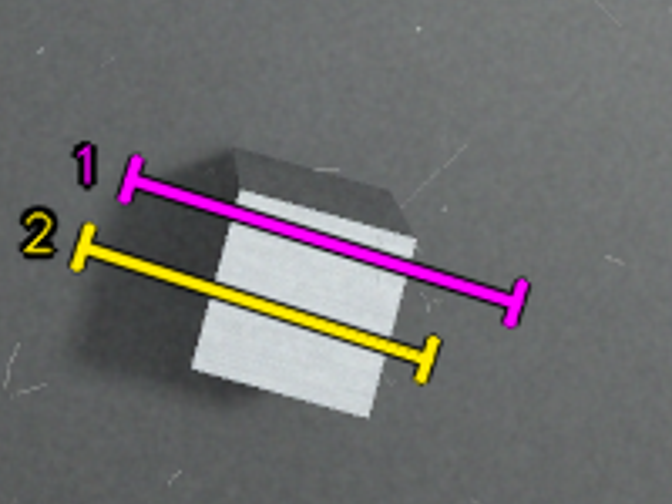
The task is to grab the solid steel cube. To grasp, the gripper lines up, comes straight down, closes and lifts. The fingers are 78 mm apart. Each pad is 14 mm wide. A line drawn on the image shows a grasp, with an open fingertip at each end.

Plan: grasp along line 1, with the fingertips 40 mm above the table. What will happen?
The fingers miss it, and close on air.
